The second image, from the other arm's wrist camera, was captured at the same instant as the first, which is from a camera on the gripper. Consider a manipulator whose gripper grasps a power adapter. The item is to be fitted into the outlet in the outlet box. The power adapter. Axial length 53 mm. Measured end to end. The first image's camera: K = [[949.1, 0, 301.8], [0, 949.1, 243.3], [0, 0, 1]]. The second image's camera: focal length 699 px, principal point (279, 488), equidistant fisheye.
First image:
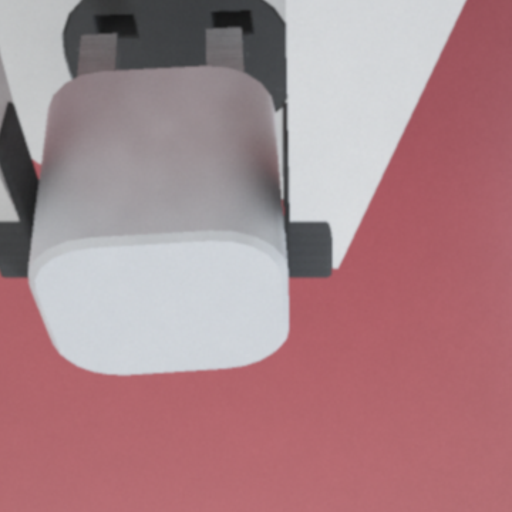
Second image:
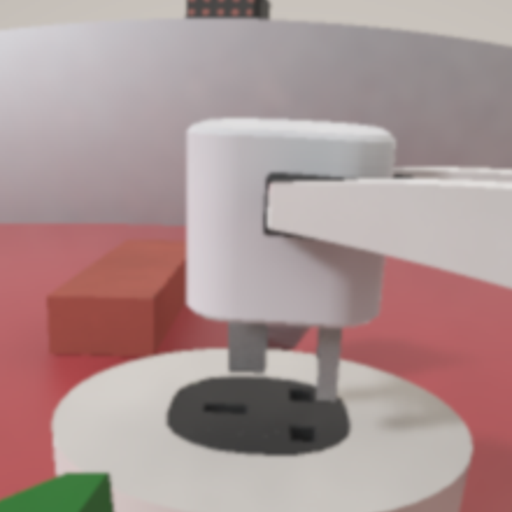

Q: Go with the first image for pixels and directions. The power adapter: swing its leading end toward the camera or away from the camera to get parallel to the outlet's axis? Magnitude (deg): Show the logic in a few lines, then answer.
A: If it were straight, the power adapter would be seen about 42° from end-on
It's seen about 43° from end-on
Its back end leans 43 - 42 = 1° away from the camera, so its leading end points toward the camera
=> away, 1 degree
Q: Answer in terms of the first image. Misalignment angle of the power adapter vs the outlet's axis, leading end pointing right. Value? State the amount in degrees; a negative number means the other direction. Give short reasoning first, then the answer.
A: Leading end at (168, 77)
50 mm back along its center line: (166, 299)
If it were straight, that would be at (140, 296)
The difference has a component of 25.6 px right
At about 6.51 px/mm, that's 25.6 / 6.51 = 3.9 mm
Its back end leans asin(3.9 / 50) = 4° that way, so its leading end points left
=> -4
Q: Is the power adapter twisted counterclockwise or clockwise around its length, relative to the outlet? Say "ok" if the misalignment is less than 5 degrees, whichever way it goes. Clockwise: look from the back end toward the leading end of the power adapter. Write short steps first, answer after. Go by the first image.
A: Across its leading end, its midline runs from (92, 81) to (244, 73)
Matched to the outlet, that would run from (93, 83) to (244, 71)
So it's rolled about 2° clockwise
=> ok
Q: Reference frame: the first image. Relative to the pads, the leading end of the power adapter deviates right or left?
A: left
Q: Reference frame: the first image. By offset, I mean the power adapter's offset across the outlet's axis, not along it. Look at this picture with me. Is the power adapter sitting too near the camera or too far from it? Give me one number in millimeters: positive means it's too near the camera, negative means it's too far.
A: +4.1 mm
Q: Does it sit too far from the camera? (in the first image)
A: No.
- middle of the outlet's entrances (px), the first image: (180, 63)
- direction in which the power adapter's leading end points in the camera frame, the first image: [-0.08, -0.80, 0.60]
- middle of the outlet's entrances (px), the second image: (259, 410)
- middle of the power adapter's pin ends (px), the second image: (281, 371)
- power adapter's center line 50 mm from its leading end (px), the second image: (292, 138)
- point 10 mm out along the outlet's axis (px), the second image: (261, 367)
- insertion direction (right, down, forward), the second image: [-0.07, 0.87, 0.48]
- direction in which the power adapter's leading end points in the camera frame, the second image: [-0.04, 0.84, 0.54]
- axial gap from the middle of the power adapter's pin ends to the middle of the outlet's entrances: 9.0 mm
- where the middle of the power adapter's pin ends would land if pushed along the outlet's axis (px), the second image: (279, 409)
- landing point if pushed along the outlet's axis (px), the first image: (172, 45)
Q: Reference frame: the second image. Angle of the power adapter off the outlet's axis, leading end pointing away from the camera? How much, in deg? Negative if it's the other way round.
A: 4
